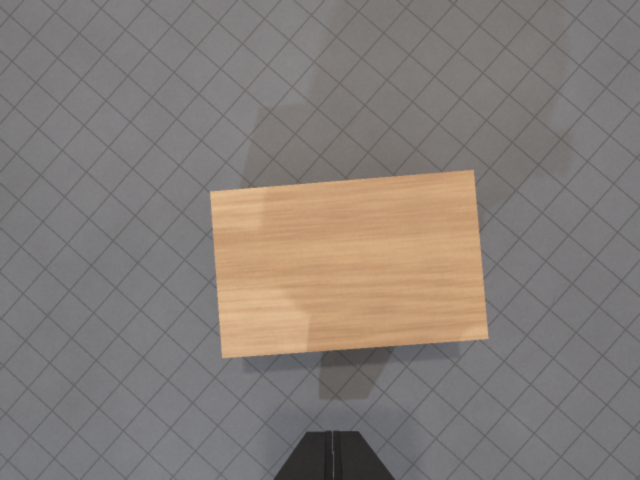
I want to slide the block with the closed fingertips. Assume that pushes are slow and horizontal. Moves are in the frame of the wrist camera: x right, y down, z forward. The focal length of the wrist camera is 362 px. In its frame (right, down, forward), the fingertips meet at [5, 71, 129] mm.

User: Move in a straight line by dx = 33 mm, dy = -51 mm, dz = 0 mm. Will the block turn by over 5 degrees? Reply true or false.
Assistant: true
